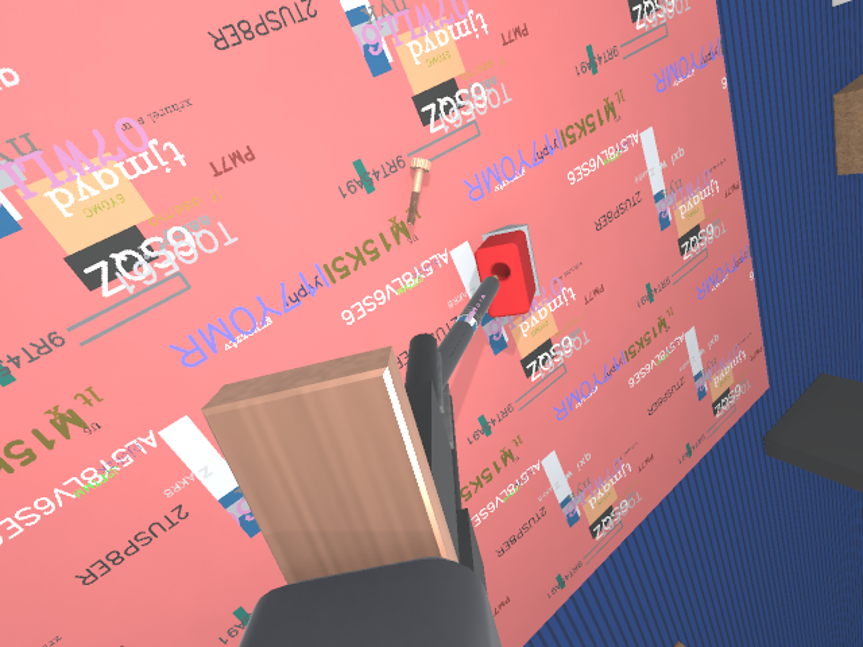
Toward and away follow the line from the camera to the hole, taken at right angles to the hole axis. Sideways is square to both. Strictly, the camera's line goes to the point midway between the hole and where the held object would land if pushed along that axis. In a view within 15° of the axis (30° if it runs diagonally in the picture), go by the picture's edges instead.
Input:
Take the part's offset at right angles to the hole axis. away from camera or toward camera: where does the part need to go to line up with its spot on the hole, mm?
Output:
toward camera, 2 mm
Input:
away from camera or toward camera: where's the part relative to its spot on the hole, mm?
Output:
away from camera, 2 mm
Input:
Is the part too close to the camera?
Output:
No.
